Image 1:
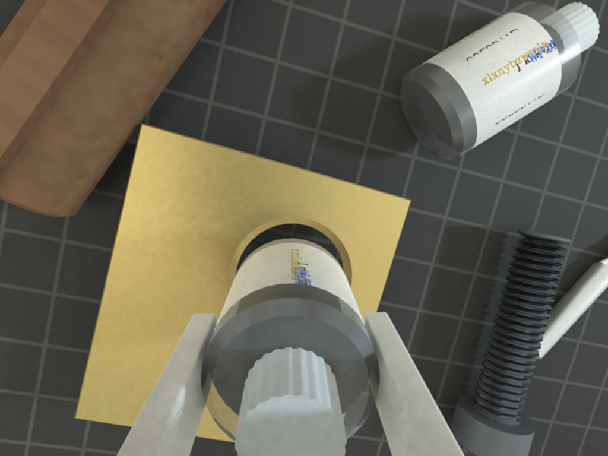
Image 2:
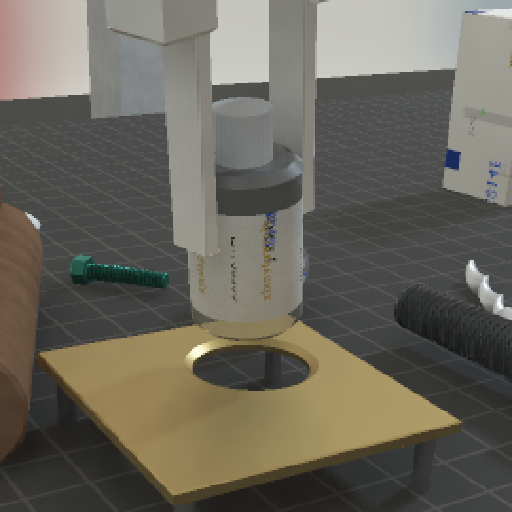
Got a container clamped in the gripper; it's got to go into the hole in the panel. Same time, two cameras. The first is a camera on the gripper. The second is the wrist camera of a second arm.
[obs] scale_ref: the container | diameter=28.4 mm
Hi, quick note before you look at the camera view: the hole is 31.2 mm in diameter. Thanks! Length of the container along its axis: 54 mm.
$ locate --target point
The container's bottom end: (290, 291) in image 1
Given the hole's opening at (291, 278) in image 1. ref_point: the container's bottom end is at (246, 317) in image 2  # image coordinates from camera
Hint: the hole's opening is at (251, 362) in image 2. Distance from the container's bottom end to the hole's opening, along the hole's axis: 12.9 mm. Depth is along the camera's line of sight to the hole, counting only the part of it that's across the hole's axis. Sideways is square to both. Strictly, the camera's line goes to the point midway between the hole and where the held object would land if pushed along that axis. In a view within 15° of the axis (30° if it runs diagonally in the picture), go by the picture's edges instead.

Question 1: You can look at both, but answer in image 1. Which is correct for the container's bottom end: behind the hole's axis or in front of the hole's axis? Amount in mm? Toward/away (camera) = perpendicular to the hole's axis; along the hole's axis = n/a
In front, 1.1 mm
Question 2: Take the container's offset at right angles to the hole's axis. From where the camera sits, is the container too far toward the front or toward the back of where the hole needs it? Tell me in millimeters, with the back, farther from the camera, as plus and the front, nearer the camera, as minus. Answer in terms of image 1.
-1.1 mm
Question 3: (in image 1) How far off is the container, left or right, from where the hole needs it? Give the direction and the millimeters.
1.7 mm left
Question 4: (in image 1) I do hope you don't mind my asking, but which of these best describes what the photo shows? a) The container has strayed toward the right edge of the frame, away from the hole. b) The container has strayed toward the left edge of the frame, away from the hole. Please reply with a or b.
b
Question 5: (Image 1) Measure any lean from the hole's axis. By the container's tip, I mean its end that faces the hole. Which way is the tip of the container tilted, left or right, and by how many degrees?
Right, 8 degrees
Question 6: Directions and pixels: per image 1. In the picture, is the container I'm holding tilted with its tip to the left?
No
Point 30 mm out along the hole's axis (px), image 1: (310, 316)
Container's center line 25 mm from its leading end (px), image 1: (290, 337)
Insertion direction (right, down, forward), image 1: [-0.15, -0.16, 0.98]
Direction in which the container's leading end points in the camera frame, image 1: [-0.02, -0.22, 0.97]
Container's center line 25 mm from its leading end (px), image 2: (244, 226)
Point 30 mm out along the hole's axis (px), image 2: (255, 251)
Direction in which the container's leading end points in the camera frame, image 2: [0.02, 0.82, 0.58]
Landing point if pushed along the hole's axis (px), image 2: (245, 363)
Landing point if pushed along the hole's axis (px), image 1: (284, 277)
